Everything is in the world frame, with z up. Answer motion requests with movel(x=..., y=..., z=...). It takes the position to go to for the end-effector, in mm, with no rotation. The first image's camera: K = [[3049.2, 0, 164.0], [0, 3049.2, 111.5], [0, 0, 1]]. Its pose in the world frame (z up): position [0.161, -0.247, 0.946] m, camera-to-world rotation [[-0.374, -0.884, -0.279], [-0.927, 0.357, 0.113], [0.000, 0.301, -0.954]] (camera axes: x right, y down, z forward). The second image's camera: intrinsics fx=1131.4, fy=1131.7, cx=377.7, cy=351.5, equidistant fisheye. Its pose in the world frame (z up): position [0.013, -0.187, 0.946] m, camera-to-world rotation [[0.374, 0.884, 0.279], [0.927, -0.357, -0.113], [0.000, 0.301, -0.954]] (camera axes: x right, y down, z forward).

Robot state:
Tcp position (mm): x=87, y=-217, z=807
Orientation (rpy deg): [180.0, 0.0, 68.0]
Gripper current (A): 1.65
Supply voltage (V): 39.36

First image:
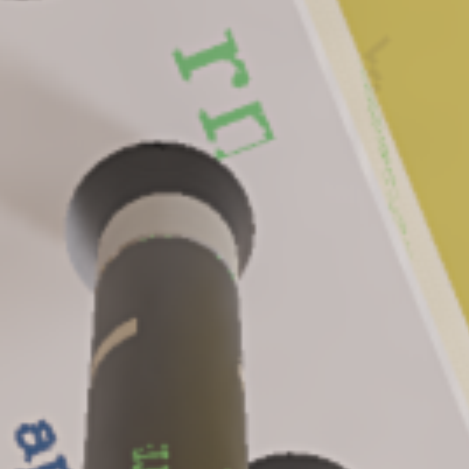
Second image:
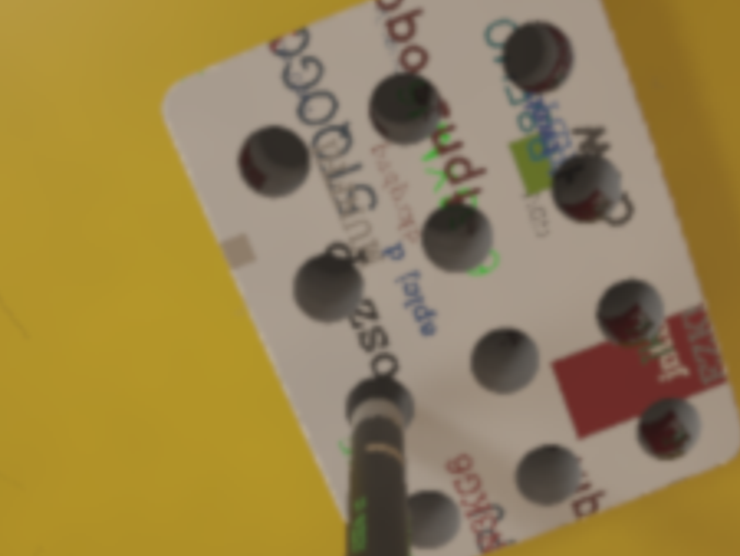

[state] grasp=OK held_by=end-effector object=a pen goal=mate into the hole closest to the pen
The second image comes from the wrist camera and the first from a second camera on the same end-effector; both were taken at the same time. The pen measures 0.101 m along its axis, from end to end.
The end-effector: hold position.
movel(x=87, y=-217, z=807)
